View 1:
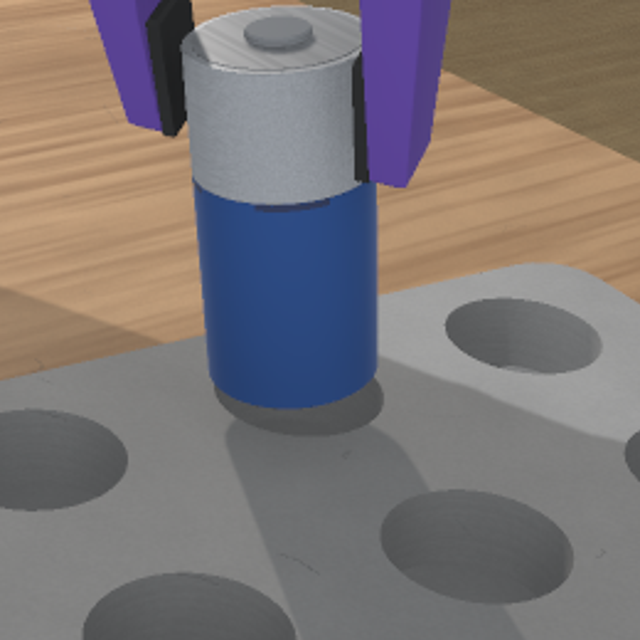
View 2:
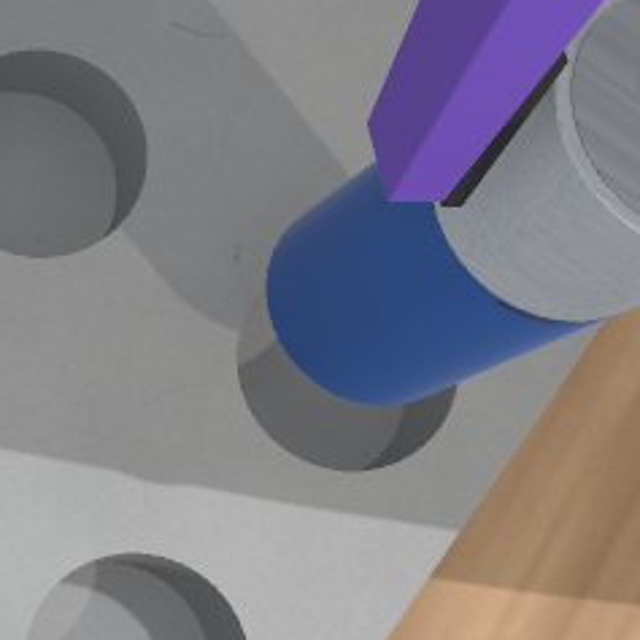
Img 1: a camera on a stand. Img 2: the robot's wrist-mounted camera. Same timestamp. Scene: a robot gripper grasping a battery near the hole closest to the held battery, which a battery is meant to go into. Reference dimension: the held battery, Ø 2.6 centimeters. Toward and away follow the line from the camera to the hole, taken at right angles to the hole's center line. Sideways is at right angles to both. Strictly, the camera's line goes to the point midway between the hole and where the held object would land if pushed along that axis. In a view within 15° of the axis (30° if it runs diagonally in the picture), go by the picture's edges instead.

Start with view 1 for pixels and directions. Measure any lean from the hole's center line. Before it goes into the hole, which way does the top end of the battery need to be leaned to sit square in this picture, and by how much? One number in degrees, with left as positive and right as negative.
-7°
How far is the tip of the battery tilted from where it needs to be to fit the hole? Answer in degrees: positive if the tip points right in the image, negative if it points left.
+7°
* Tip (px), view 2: x=369, y=300
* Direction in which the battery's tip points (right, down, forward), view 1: [0.05, 0.78, 0.62]
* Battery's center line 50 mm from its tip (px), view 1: x=278, y=36
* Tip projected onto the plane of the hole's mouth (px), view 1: x=289, y=408
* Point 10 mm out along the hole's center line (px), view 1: x=305, y=334
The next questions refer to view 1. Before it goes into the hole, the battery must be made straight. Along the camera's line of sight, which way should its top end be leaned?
Away from the camera
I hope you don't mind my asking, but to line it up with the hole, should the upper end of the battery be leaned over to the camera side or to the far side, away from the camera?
Far side
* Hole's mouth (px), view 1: x=299, y=391
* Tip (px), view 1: x=293, y=365
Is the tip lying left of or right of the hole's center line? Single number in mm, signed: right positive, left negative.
-1.3
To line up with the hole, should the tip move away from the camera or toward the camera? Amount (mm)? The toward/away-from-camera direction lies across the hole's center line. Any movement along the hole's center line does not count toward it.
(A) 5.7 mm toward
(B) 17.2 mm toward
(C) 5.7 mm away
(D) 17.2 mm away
C
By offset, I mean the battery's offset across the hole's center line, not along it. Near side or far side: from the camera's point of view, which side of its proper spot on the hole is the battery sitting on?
Near side
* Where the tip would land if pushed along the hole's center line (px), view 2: x=340, y=316
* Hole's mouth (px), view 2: x=347, y=363
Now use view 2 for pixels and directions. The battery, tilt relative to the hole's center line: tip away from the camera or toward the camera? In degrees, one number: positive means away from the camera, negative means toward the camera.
-7
